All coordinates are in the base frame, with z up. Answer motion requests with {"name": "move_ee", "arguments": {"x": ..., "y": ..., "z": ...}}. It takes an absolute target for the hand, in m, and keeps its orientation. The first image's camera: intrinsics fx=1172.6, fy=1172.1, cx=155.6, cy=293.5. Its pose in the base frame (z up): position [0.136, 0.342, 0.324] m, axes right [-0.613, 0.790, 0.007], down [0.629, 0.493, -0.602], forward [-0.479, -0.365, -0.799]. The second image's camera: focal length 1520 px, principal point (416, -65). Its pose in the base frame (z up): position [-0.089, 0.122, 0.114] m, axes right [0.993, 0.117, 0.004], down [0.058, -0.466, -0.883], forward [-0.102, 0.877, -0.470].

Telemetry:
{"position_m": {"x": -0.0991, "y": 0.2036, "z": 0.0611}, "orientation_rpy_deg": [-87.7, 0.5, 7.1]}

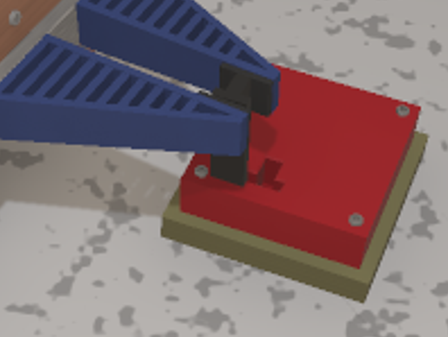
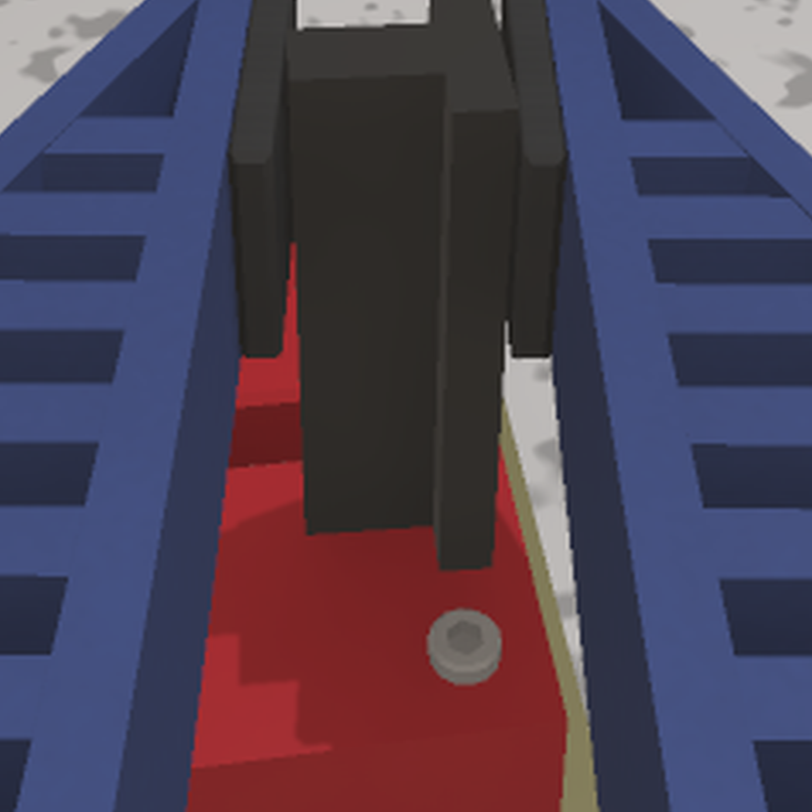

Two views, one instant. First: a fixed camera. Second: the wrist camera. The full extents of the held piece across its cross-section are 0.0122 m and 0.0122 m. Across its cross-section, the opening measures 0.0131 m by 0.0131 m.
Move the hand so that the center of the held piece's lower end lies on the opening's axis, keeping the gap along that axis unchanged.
{"name": "move_ee", "arguments": {"x": -0.1077, "y": 0.2120, "z": 0.0611}}
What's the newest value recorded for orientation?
[-87.7, 0.5, 7.1]
